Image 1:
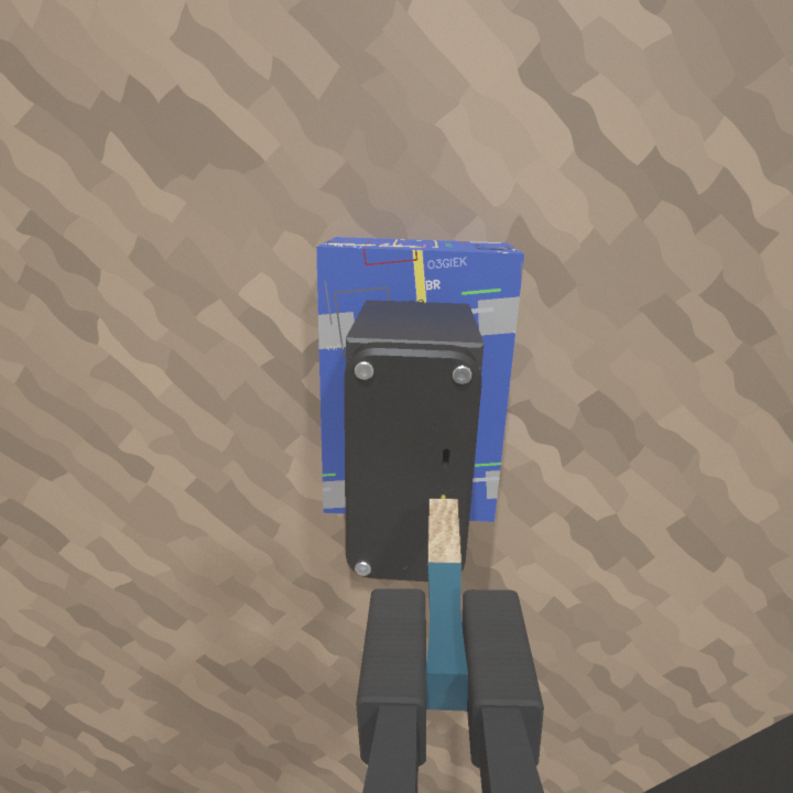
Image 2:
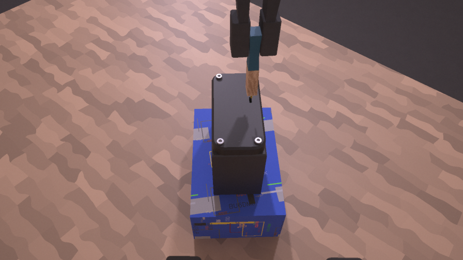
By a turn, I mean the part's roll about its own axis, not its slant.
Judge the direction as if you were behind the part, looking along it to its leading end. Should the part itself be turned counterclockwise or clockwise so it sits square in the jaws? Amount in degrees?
0°
